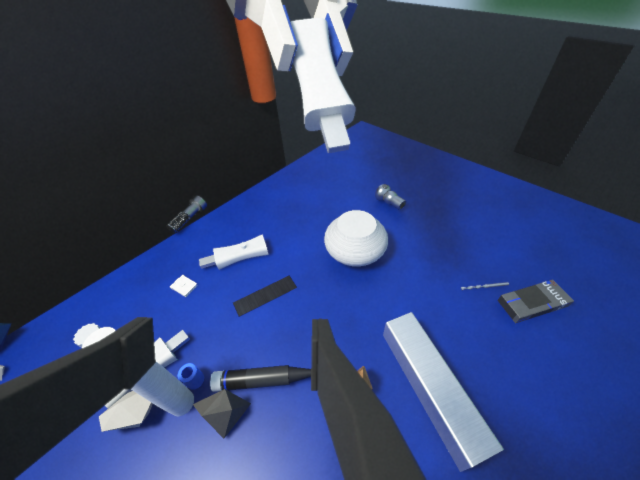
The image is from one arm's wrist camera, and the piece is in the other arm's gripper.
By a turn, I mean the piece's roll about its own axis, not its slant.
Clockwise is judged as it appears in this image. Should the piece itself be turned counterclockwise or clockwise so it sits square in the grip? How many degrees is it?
clockwise, 17°
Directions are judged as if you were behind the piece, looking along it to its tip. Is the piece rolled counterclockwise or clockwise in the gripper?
clockwise
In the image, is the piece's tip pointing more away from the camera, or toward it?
toward
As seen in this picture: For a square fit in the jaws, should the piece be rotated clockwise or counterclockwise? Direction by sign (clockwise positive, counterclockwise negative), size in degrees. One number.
17
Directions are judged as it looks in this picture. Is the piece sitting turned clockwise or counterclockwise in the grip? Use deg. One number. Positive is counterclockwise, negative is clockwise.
17
